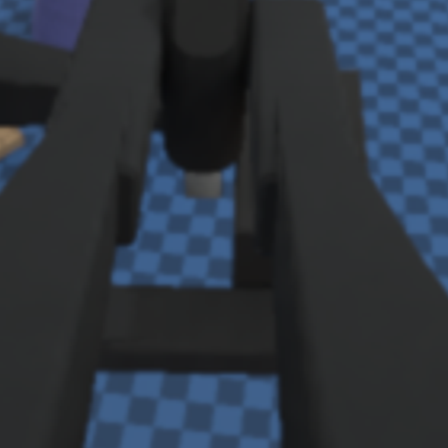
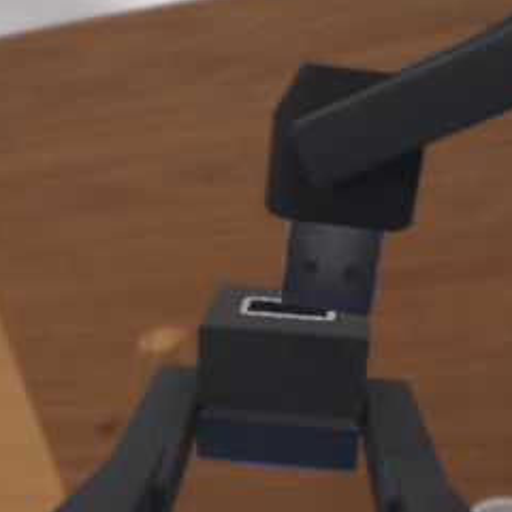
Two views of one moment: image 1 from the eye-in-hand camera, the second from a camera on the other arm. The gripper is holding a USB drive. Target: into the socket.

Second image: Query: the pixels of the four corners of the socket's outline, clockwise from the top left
(251, 299), (328, 305), (327, 318), (246, 311)
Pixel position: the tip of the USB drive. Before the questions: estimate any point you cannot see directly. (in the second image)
(325, 304)
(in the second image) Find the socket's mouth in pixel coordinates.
(288, 308)
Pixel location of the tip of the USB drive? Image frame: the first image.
(204, 151)
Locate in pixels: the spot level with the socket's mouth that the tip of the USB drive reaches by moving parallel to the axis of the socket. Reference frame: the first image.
(204, 179)
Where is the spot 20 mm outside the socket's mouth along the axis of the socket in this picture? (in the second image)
(295, 180)
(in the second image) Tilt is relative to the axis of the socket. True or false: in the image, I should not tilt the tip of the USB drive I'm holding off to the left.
True
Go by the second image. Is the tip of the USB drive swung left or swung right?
It's swung left.
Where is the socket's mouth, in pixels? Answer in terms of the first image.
(301, 143)
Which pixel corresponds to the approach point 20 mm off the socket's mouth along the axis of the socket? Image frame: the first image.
(313, 49)
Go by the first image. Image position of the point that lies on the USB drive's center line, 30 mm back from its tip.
(206, 3)
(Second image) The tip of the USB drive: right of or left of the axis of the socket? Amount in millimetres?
Right, 5 mm
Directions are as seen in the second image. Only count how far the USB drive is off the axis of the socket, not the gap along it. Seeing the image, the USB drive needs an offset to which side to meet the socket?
The left
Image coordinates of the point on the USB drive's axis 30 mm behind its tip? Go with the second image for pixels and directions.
(357, 69)
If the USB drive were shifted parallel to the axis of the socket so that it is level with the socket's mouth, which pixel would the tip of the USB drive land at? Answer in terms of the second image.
(321, 347)
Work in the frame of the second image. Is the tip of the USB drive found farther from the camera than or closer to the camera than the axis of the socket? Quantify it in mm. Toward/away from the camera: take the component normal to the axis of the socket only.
Closer, 13 mm
